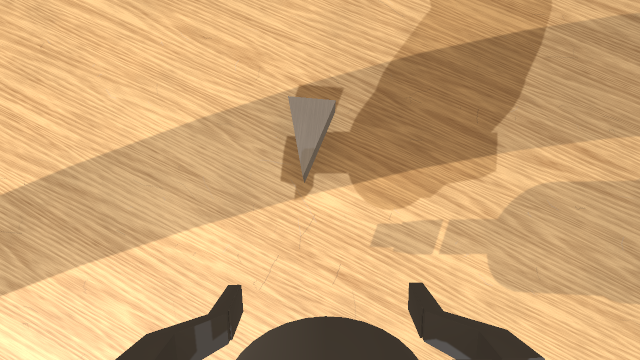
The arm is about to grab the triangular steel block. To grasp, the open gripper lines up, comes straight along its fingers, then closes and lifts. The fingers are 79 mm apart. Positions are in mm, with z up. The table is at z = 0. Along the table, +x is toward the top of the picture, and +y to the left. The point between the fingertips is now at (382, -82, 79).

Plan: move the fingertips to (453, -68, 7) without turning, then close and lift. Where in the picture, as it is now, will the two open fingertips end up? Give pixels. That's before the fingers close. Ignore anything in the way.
(250, 184) and (359, 182)

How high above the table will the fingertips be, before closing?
7 mm

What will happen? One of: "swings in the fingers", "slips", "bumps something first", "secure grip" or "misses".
secure grip
